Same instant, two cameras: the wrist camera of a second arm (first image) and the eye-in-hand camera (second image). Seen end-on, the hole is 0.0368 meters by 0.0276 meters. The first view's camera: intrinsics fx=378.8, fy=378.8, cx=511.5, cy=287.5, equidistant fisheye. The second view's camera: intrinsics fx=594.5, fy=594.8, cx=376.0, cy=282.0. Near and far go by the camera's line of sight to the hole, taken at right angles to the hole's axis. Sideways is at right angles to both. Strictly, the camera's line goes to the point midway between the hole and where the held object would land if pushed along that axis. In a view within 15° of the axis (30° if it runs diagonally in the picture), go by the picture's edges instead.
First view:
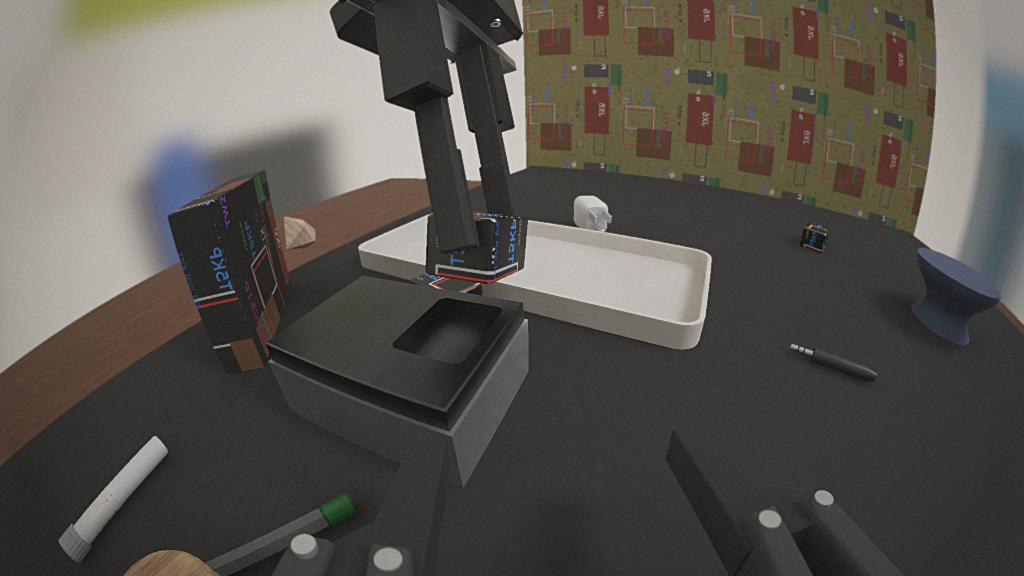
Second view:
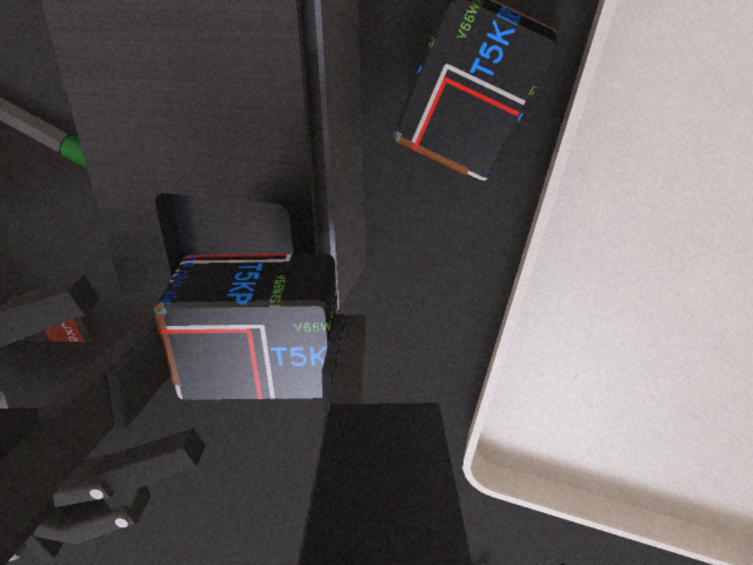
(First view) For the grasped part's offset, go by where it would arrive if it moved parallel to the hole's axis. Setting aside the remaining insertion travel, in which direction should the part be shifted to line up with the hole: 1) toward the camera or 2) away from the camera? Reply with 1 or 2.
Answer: 1
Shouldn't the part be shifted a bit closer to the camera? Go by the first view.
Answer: Yes
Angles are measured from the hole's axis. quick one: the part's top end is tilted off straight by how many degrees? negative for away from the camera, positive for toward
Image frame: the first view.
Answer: -12.7°
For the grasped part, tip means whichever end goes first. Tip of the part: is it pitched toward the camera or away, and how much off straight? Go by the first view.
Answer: Toward, 12.7°
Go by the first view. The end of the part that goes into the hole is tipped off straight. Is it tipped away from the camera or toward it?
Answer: toward
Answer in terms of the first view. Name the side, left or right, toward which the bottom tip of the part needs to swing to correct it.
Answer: right
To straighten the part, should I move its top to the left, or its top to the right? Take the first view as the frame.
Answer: Top to the left
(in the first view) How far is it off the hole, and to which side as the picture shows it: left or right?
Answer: 12 mm to the right
